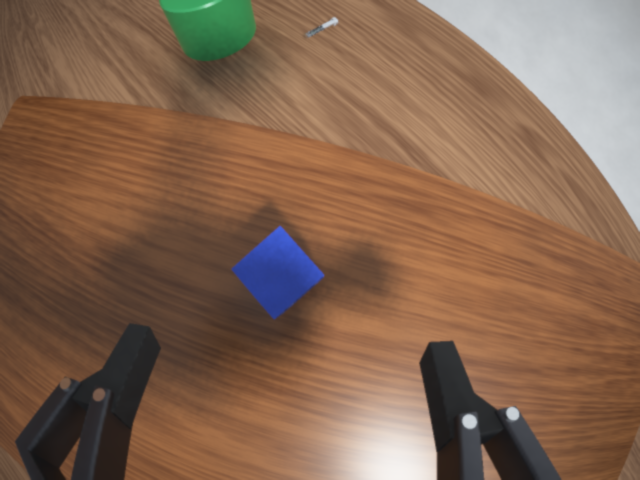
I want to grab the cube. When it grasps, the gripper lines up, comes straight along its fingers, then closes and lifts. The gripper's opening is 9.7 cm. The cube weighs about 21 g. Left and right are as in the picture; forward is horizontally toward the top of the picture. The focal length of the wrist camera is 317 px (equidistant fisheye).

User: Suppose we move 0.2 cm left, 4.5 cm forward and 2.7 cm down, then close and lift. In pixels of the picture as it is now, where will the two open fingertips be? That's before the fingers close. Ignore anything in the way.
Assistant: (184, 231) and (397, 239)

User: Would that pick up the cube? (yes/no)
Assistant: no

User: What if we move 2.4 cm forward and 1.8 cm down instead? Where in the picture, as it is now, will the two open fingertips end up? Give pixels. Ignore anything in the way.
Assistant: (176, 277) and (409, 287)

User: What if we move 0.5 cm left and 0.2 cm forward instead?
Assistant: (143, 332) and (409, 349)

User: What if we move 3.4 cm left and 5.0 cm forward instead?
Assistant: (96, 208) and (327, 212)

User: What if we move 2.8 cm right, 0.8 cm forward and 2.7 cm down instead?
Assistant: (244, 316) and (461, 320)
